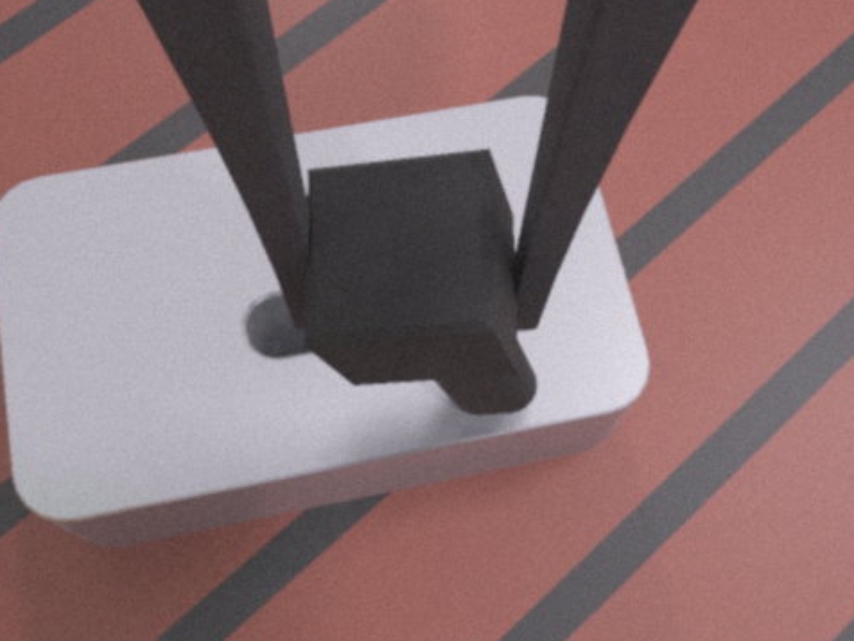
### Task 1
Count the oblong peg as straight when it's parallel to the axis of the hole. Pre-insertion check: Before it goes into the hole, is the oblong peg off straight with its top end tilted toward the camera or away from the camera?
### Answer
Its top end is tilted 3° toward the camera.
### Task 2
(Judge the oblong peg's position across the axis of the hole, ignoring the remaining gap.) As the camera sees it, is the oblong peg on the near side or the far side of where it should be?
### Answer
the near side
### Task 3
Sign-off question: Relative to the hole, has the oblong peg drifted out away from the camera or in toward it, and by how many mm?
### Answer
In toward the camera, 15.2 mm
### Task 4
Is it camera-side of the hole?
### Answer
Yes.
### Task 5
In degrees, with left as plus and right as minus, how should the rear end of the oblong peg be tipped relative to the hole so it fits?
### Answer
-15°
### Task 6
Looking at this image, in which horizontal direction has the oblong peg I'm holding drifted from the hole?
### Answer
To the right.
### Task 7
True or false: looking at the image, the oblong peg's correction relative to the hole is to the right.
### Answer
False
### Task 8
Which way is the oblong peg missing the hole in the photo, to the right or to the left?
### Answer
It's missing it to the right.
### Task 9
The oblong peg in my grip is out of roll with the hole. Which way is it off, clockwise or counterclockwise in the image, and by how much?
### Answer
Clockwise, by 12°.
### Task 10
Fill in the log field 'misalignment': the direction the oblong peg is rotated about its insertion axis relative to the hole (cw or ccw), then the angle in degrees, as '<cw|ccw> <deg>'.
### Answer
cw 12
